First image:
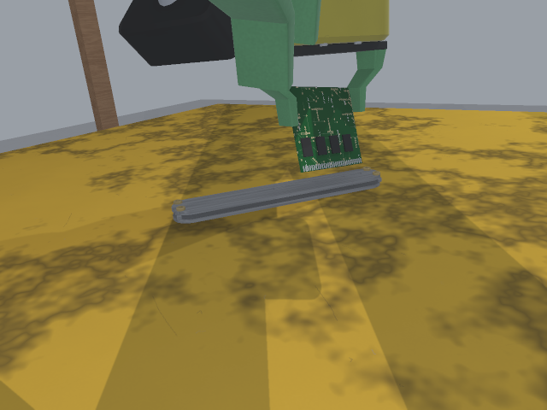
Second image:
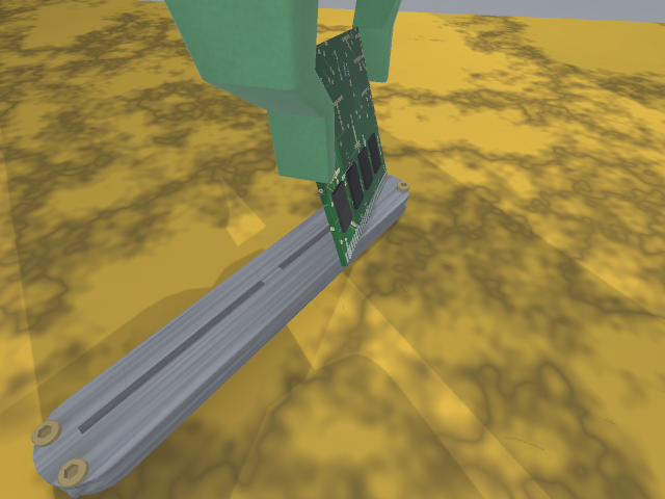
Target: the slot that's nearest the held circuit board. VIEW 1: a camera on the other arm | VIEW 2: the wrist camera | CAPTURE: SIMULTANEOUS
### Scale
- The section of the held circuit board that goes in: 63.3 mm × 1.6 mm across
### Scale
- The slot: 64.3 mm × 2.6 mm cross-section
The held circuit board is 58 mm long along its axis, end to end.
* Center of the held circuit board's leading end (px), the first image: (333, 167)
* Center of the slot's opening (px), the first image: (324, 179)
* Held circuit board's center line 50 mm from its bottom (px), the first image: (320, 98)
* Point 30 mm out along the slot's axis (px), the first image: (323, 141)
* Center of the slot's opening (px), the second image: (334, 223)
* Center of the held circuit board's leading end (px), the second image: (368, 214)
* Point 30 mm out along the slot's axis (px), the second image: (337, 160)
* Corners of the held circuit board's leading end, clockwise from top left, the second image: (383, 179), (387, 178), (347, 264), (342, 264)
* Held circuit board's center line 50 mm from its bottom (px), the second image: (334, 71)
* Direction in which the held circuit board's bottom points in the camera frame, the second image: [0.26, 0.82, 0.52]
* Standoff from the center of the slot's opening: 14 mm
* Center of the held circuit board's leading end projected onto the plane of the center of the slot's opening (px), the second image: (365, 240)
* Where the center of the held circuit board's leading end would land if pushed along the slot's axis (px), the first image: (333, 185)

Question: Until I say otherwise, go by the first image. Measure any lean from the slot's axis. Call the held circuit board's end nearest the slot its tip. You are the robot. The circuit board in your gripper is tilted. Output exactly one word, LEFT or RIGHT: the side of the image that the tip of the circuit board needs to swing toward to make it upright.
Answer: LEFT

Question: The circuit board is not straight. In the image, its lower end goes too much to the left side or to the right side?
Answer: right

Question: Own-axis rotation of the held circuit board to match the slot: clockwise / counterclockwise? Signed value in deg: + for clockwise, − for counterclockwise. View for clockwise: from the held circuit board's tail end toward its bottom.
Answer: 21

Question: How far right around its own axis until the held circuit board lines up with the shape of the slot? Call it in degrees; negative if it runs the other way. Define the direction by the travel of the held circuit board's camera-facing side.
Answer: -21

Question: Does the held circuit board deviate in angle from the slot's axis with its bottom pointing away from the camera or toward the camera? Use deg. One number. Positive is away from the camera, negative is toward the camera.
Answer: -19

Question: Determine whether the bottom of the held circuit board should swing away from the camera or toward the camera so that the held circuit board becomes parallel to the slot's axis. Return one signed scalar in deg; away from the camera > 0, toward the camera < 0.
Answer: 19

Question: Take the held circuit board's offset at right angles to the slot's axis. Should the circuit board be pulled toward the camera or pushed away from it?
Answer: pushed

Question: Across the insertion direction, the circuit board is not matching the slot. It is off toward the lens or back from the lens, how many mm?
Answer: Toward the lens, 14 mm.

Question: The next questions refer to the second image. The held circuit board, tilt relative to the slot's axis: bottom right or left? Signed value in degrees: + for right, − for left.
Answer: 17

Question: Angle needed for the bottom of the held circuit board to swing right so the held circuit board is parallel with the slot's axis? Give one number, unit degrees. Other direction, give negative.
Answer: -17
